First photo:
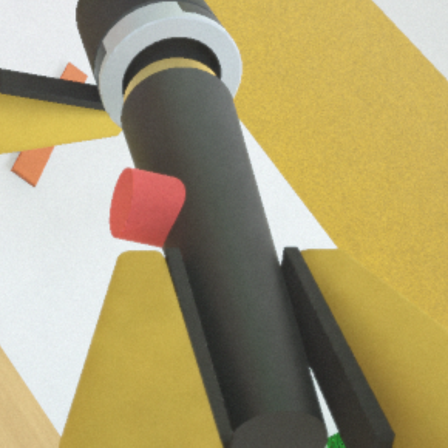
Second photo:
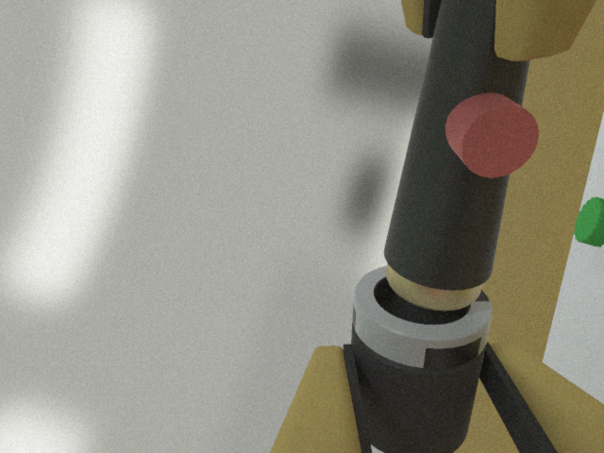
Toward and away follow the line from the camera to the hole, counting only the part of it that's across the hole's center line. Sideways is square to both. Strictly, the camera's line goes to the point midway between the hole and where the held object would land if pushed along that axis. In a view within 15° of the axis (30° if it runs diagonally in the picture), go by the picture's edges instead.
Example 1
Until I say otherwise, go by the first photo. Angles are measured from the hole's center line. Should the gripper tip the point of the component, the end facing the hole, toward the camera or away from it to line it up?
Toward the camera
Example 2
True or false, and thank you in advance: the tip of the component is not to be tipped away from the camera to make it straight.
True
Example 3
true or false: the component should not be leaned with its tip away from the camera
true
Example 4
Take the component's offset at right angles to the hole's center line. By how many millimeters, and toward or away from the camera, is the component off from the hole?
1.1 mm away from the camera.
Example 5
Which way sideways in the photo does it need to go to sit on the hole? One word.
right
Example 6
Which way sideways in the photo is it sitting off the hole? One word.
left
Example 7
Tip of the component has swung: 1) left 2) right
2
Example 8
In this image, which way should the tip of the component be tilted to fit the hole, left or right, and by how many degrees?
Left, 5 degrees
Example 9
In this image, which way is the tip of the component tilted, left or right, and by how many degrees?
Right, 5 degrees
